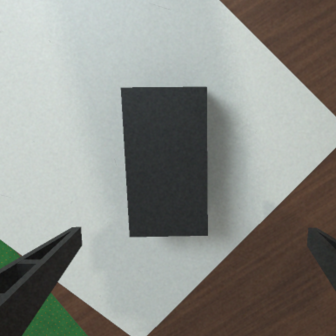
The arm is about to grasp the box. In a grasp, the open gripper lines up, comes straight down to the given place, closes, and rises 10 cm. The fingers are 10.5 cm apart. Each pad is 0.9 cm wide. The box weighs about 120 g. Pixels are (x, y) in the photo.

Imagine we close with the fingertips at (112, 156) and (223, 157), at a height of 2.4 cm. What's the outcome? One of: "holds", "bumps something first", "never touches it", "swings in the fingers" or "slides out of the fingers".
holds
